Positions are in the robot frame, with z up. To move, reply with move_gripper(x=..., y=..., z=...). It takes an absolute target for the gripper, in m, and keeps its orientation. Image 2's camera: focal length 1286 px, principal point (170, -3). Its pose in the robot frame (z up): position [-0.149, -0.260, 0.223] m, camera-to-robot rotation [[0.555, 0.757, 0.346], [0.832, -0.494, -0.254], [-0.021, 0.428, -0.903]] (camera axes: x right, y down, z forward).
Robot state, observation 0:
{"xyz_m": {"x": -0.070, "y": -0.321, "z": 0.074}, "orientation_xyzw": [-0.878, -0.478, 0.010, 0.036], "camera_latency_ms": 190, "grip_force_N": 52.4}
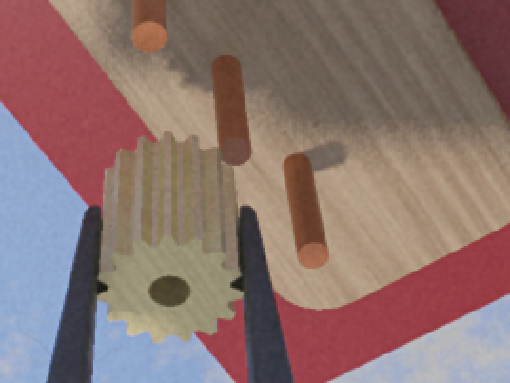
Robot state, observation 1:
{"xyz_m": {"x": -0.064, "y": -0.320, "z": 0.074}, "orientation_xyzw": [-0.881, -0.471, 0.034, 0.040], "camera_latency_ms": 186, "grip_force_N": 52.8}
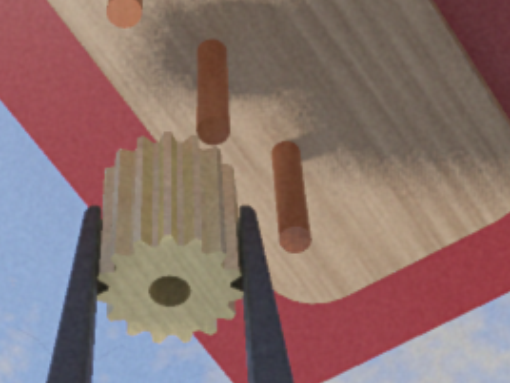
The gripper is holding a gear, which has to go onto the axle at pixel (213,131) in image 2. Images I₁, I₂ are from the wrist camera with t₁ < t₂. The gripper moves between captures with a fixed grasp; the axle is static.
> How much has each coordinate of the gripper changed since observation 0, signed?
{"x": 0.006, "y": 0.001, "z": 0.000}

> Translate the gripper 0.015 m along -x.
move_gripper(x=-0.079, y=-0.320, z=0.074)

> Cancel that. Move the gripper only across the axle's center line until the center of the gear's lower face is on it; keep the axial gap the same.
move_gripper(x=-0.063, y=-0.313, z=0.074)
